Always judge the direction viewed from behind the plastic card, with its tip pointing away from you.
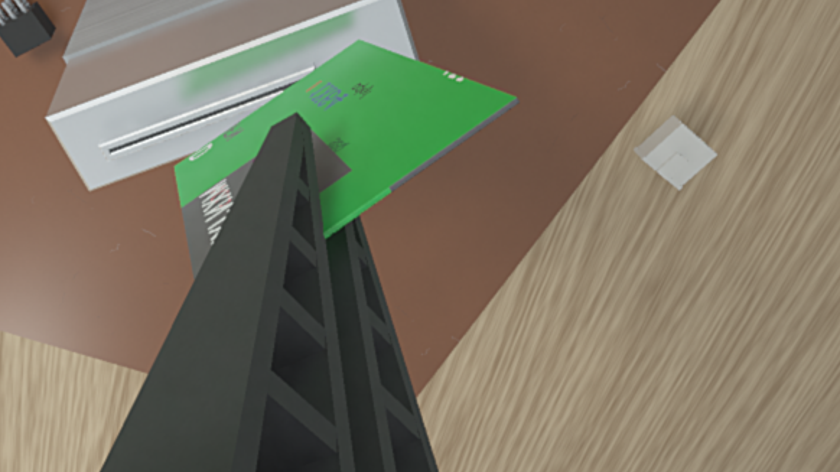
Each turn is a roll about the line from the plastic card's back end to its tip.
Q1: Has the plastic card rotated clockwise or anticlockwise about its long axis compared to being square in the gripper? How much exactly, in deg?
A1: 6 degrees clockwise

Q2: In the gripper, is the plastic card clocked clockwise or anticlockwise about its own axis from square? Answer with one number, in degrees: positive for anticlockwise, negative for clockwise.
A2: -6
